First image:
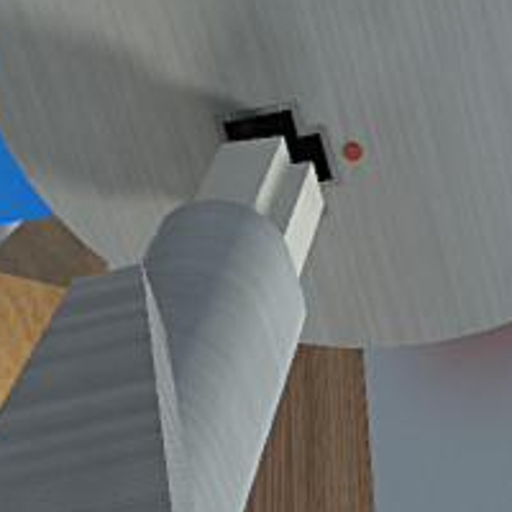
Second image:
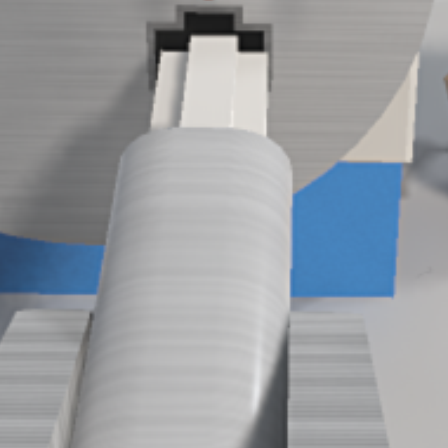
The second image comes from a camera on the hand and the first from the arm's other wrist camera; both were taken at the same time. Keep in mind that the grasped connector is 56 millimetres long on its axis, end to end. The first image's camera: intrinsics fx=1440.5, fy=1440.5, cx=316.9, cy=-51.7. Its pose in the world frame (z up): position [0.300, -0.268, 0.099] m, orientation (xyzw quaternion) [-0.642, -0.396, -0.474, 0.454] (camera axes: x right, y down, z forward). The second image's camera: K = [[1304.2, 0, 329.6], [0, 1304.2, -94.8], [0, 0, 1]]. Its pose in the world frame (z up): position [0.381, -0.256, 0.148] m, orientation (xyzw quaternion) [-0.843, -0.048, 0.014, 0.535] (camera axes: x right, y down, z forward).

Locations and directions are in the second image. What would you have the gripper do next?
Tilt the grasped connector's back end 9° toward the viewer, pivoting on its leading end. Shift the grasped connector 1 mm to the left. Then push it straight in.

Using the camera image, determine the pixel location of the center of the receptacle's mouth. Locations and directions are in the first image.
(271, 166)

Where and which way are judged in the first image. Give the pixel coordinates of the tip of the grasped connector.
(267, 187)

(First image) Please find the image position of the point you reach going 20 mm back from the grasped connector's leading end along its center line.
(217, 309)

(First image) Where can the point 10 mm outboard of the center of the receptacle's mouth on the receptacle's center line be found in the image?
(263, 219)

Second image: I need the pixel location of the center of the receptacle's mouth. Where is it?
(209, 57)

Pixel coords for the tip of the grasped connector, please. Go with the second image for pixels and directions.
(215, 73)

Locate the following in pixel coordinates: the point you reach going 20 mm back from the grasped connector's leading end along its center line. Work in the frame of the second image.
(202, 208)

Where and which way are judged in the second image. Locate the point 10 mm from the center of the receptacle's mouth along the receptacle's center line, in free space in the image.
(203, 107)

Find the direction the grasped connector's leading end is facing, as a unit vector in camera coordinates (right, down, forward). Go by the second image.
[-0.01, -0.56, 0.83]

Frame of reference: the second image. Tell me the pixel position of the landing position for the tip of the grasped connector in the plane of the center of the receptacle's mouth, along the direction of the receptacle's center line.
(216, 60)

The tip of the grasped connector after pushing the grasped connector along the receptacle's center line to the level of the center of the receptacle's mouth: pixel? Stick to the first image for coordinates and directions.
(269, 173)

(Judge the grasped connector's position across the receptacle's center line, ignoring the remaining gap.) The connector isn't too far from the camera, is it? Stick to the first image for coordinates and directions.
Yes, it is.

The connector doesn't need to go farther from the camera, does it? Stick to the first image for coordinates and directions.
No, it doesn't.
